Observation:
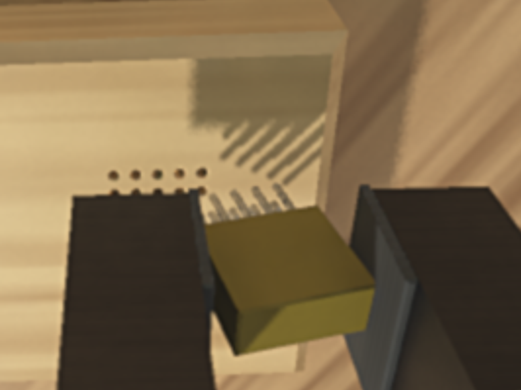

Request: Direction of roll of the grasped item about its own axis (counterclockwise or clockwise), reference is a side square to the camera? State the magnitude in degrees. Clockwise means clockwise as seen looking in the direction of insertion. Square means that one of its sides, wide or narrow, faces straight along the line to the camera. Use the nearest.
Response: clockwise, 28°
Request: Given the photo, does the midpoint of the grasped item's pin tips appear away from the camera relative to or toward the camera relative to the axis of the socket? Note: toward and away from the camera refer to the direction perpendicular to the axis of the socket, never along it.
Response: away
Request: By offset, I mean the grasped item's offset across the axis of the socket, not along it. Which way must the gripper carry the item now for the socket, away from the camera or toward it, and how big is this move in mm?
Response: Toward the camera, 2.3 mm.
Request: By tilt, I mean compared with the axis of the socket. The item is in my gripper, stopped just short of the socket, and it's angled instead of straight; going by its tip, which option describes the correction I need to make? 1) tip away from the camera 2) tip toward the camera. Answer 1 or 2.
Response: 1
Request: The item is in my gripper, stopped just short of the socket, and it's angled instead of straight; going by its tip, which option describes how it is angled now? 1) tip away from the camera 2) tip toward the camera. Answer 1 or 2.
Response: 2
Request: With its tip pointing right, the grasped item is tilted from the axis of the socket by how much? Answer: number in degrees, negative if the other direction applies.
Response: -13
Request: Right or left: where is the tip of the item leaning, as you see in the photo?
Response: left
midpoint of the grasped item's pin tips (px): (233, 201)
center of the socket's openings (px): (158, 183)
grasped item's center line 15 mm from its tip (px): (287, 290)
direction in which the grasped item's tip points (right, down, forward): [-0.25, -0.55, 0.80]
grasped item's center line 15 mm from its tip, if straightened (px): (252, 289)
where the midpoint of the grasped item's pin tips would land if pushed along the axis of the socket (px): (230, 189)
